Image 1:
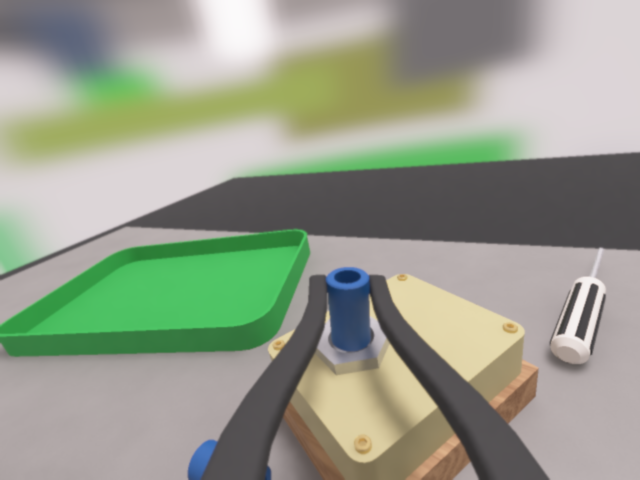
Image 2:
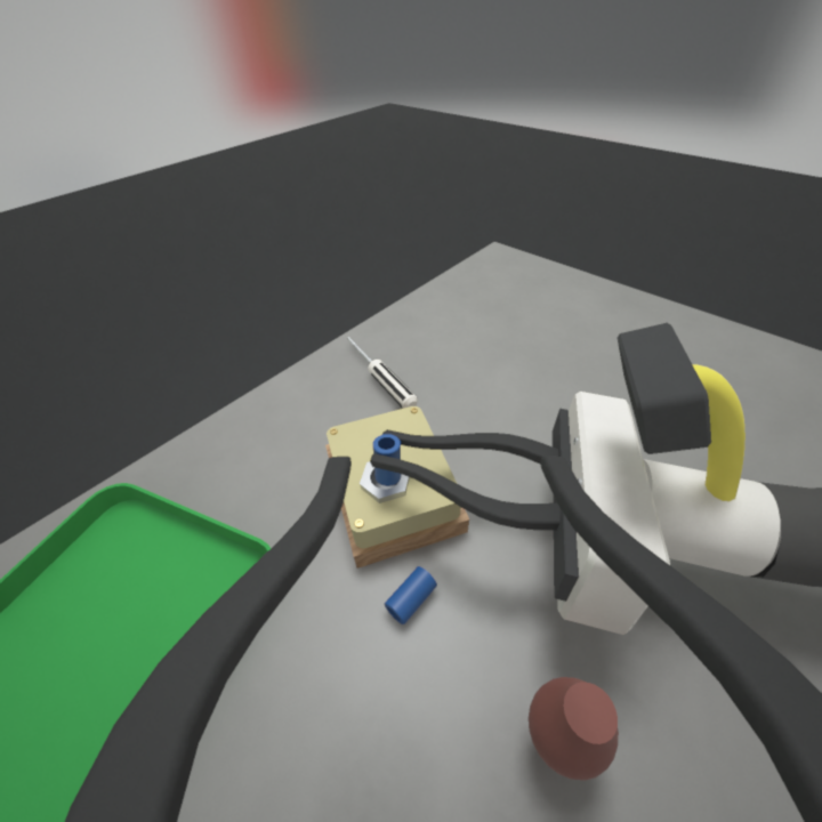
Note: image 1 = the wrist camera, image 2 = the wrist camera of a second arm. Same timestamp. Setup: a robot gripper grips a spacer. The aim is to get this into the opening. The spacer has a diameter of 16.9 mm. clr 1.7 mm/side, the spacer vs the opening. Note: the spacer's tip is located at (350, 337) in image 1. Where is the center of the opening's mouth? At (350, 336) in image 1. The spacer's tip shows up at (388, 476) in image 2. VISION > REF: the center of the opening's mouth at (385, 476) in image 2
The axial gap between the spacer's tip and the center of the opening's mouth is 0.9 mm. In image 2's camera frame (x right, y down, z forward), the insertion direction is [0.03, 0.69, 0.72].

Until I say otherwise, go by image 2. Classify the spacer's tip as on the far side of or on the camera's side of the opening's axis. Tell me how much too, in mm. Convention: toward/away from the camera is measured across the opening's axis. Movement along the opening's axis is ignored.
Camera's side, 0.8 mm

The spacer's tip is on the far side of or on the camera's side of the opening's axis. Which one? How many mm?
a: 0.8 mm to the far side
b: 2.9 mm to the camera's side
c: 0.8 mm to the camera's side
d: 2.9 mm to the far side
c

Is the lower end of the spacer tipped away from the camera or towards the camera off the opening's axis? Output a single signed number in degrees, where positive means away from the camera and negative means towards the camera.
-5

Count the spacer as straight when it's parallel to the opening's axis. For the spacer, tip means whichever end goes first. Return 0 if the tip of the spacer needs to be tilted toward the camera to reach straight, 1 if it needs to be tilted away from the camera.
1
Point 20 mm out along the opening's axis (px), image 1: (344, 297)
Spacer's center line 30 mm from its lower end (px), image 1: (347, 277)
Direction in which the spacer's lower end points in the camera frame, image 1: [0.08, 0.91, 0.40]
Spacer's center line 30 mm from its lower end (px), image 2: (386, 443)
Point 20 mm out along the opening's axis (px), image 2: (382, 457)
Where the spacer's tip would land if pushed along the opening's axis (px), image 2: (388, 476)
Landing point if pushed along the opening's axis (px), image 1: (351, 339)
